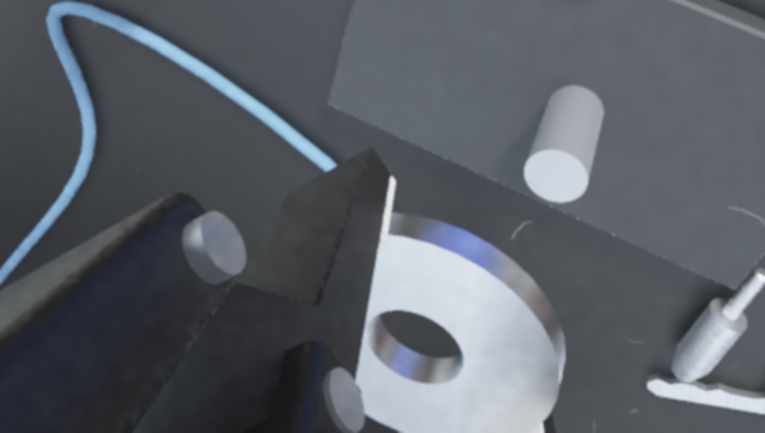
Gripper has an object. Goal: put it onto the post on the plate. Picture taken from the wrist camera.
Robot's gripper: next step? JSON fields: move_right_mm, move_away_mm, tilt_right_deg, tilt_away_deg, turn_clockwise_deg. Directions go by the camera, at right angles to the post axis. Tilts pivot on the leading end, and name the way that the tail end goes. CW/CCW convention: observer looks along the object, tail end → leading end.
{"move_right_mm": 12.4, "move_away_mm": 9.2, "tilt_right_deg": 0, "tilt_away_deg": 0, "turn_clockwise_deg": 0}
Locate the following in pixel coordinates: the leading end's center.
(425, 322)
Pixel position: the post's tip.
(555, 176)
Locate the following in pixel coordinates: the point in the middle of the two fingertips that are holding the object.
(427, 308)
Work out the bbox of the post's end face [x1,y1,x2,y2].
[524, 150, 587, 201]
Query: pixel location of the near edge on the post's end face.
(565, 152)
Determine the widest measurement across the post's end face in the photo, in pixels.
65
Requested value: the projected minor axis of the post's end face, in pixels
50
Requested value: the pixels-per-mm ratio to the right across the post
4.8
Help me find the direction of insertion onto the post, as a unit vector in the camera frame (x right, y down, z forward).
[0.31, -0.48, 0.82]
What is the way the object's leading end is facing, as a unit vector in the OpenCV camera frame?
[0.31, -0.48, 0.82]
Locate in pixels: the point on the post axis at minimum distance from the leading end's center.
(491, 394)
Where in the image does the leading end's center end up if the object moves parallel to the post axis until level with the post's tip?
(511, 122)
